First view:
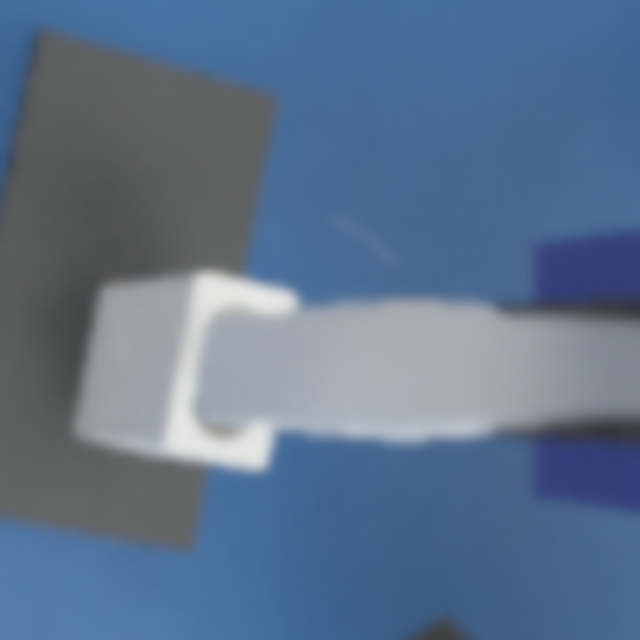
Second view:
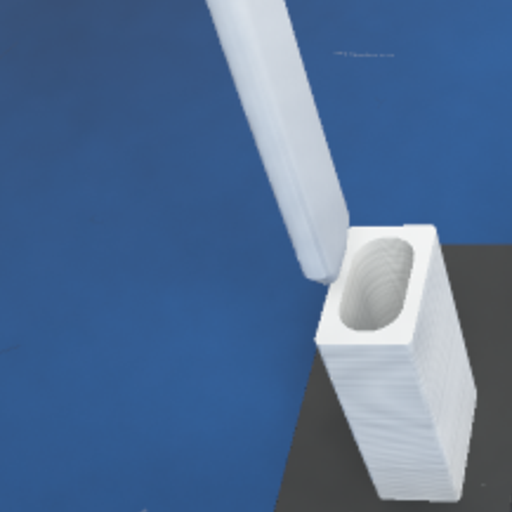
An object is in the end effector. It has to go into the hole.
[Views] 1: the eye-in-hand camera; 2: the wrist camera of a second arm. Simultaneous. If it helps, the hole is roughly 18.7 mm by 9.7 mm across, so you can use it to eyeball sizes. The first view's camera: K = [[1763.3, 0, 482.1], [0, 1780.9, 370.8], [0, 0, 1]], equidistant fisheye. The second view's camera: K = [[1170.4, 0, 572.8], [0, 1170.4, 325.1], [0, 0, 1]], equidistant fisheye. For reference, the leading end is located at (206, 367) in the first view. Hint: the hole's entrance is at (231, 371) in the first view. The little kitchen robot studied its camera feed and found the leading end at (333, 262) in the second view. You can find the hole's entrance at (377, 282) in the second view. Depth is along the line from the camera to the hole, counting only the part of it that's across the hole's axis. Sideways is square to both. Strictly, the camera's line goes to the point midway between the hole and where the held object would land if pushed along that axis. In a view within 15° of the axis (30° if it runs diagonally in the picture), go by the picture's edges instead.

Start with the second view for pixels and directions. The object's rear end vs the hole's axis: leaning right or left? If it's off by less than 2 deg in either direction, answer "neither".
neither

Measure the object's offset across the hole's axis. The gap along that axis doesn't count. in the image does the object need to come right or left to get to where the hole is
right

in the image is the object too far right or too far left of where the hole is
too far left

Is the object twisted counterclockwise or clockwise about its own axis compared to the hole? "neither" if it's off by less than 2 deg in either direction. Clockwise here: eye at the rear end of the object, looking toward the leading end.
neither
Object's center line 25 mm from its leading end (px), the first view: (285, 368)
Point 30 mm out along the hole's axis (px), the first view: (328, 372)
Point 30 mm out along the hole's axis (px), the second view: (328, 125)
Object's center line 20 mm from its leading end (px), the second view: (297, 159)
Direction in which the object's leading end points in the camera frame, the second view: [0.09, 0.64, 0.76]
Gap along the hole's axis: 4.9 mm
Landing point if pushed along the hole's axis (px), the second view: (340, 285)
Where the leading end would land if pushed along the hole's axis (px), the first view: (193, 367)
